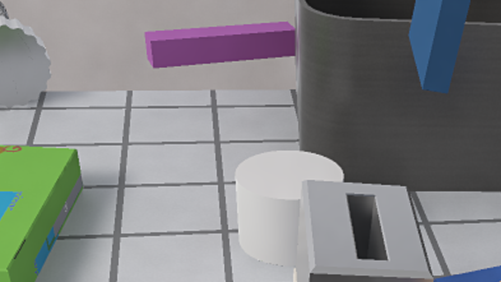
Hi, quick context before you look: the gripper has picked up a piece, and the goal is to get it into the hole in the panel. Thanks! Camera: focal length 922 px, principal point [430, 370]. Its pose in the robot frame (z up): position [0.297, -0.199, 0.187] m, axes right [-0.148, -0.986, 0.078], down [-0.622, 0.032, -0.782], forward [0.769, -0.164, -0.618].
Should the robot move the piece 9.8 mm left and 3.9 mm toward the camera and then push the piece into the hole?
No. Swing the piece's back end 4° left, pivoting on its tip. Then make that move, and push it straight in.

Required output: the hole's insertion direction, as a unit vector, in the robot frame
[0.00, 0.07, -1.00]

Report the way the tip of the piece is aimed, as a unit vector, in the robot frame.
[0.04, 0.14, -0.99]

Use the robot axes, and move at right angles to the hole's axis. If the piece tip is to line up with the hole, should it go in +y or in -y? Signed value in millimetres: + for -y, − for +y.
-10.3

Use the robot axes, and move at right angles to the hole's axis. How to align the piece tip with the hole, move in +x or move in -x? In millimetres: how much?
-x, 2.1 mm

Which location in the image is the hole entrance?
[366, 225]

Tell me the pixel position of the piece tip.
[427, 63]

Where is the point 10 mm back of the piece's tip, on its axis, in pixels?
[436, 23]

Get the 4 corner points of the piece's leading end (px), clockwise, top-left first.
[408, 36], [431, 40], [447, 94], [422, 89]

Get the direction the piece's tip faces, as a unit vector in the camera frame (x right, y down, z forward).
[-0.22, 0.75, 0.62]

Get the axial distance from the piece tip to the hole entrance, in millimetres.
44.8 mm

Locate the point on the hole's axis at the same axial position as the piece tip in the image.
[386, 62]

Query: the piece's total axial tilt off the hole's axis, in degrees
4°
